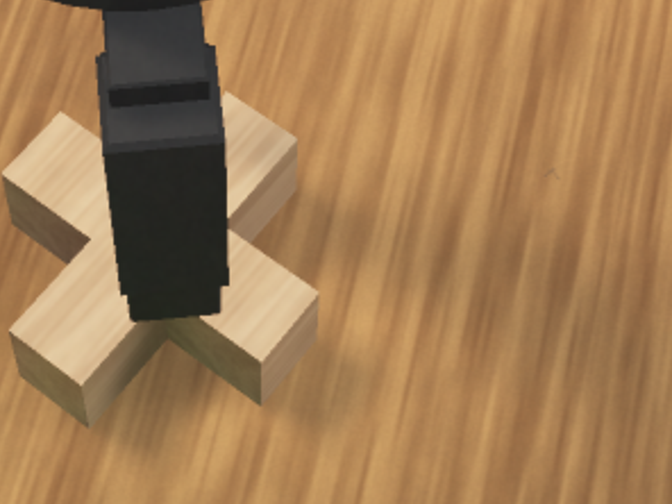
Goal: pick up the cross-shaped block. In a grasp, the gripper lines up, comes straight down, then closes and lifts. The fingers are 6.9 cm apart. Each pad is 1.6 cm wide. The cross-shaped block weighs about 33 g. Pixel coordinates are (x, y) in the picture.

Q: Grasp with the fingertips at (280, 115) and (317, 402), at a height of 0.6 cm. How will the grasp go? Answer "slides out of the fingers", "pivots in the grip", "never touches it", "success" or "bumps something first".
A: slides out of the fingers
